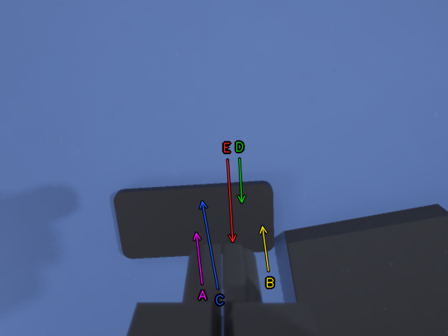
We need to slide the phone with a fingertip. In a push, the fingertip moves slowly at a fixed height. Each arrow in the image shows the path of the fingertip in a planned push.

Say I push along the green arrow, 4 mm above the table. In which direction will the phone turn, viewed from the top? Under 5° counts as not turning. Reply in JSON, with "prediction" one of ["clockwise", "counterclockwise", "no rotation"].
{"prediction": "clockwise"}
